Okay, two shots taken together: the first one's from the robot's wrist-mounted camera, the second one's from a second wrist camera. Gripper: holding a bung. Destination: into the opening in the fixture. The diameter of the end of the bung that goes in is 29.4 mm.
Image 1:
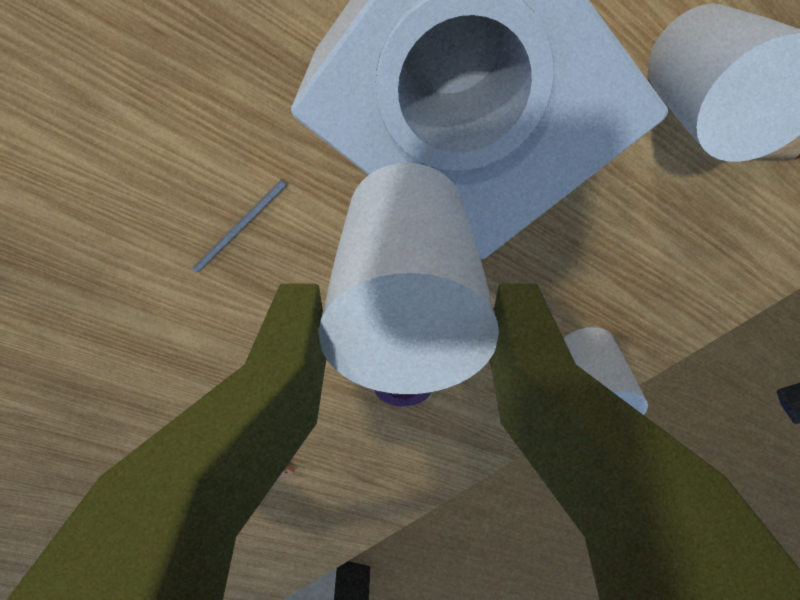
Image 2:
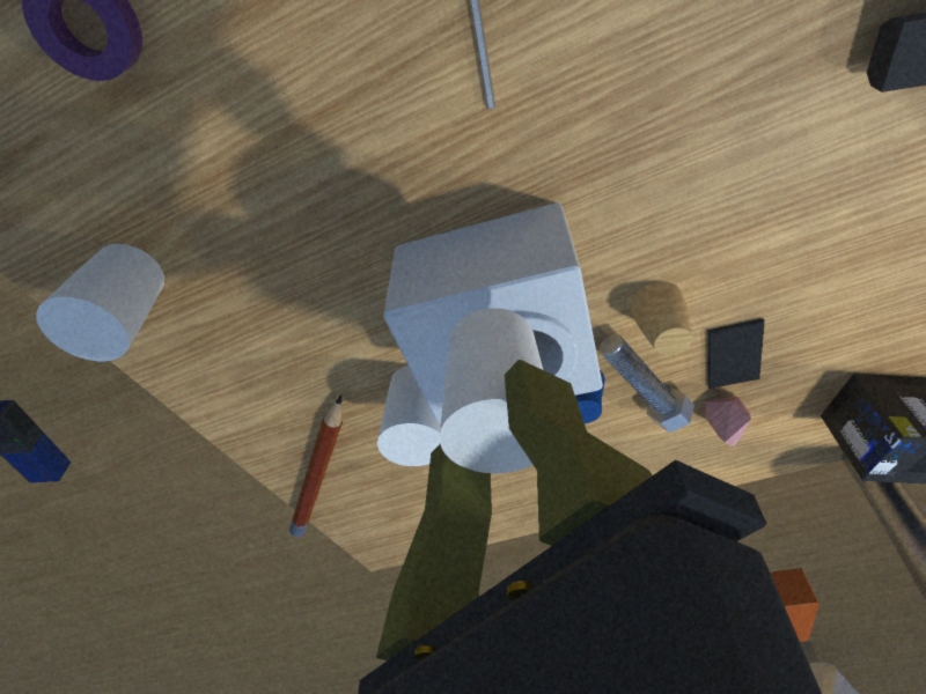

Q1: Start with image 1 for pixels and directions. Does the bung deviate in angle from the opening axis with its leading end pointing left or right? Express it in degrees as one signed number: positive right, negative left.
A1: 0
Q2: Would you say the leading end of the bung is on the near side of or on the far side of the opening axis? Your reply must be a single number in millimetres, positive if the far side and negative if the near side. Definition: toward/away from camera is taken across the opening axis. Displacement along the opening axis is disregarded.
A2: 21
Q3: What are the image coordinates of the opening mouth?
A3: (464, 90)
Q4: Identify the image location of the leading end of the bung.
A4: (406, 215)
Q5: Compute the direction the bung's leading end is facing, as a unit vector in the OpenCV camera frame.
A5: [0.00, -0.69, 0.73]
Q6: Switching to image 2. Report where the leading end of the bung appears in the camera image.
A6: (492, 341)
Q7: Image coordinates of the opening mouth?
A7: (522, 360)
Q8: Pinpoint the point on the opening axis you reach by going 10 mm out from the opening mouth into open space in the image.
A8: (524, 379)
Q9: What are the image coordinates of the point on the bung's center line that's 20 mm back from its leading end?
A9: (494, 386)
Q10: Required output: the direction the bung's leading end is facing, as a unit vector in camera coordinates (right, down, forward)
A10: [0.00, -0.67, 0.75]
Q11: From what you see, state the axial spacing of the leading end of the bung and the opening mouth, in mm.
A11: 16
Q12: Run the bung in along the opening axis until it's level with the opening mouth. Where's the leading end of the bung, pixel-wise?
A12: (490, 311)
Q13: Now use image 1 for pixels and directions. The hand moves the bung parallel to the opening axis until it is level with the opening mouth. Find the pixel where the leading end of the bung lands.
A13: (405, 181)
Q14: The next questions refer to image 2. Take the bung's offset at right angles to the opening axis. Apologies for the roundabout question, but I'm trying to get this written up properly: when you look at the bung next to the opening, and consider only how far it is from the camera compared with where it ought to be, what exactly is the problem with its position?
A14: It's too close to the camera
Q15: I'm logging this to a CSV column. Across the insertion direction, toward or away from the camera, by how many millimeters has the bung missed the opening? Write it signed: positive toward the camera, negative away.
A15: 24
